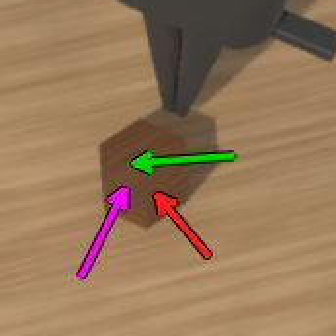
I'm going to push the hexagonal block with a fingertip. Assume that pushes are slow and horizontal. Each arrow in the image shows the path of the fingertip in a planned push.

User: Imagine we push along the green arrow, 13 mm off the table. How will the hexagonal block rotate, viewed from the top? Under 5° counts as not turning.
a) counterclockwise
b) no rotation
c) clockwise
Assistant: a
